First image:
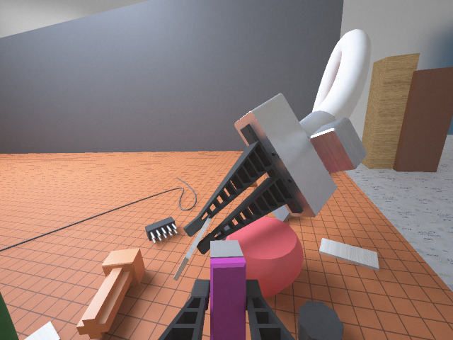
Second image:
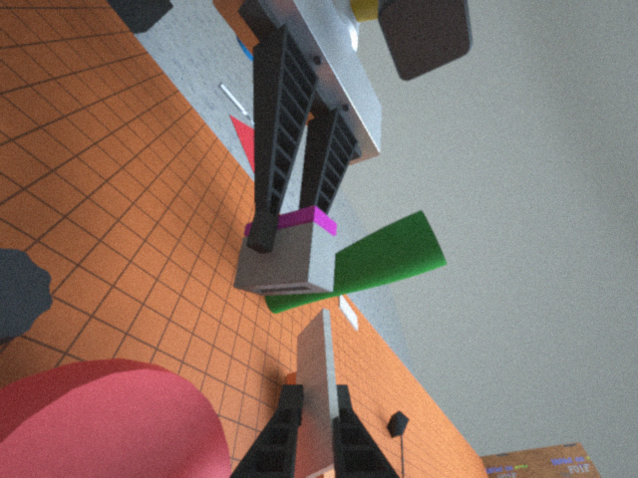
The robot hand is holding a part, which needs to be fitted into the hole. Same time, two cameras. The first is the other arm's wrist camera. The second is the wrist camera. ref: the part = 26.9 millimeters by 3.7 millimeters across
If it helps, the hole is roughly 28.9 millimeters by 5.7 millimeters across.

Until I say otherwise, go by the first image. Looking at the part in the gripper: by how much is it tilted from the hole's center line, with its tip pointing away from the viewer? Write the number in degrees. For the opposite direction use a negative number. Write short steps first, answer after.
Tip at [180, 269]
50 mm back along its center line: [205, 225]
If it were straight, that would be at [188, 242]
The difference has a component of 20.4 px toward the viewer
At about 1.07 px/mm, that's 20.4 / 1.07 = 19.1 mm
Its back end leans asin(19.1 / 50) = 22° that way, so its tip points away from the viewer
=> +22
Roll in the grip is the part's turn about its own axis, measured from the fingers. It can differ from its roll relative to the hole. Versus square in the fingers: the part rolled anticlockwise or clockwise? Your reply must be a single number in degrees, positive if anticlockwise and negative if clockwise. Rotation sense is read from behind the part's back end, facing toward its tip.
-29
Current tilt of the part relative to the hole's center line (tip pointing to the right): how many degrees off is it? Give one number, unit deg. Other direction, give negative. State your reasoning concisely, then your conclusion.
Tip at [180, 269]
50 mm back along its center line: [205, 225]
If it were straight, that would be at [188, 242]
The difference has a component of 15.8 px to the right
At about 1.07 px/mm, that's 15.8 / 1.07 = 14.8 mm
Its back end leans asin(14.8 / 50) = 17° that way, so its tip points to the left
=> -17
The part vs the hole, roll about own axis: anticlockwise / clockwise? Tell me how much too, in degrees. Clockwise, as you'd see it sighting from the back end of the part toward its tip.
anticlockwise, 28°
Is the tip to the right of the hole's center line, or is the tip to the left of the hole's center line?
left
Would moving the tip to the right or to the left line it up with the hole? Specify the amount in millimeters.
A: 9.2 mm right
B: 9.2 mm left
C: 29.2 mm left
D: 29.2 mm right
D
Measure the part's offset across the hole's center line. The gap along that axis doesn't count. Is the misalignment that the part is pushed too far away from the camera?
Yes
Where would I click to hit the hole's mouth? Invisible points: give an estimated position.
[224, 271]
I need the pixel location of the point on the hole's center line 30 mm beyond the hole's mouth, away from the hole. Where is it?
[221, 252]
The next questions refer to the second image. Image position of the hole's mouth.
[281, 289]
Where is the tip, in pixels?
[312, 323]
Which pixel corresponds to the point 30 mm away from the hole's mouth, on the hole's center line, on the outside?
[270, 366]
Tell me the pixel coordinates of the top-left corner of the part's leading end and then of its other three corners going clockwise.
[322, 307], [329, 309], [303, 337], [296, 336]
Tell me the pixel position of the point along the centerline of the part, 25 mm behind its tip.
[313, 374]
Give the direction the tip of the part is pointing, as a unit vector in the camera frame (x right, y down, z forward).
[-0.05, -0.63, 0.77]
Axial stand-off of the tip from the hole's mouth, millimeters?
10.3 mm
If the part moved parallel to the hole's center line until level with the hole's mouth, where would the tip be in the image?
[314, 302]
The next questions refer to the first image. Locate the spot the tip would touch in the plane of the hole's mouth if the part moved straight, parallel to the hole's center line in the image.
[178, 277]
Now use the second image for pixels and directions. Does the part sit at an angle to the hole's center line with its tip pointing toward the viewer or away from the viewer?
away
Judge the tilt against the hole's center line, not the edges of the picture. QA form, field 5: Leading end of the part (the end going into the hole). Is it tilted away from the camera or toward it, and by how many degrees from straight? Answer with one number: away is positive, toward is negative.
29°
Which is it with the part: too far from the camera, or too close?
Too far from the camera, 25.1 mm.
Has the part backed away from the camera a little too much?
Yes
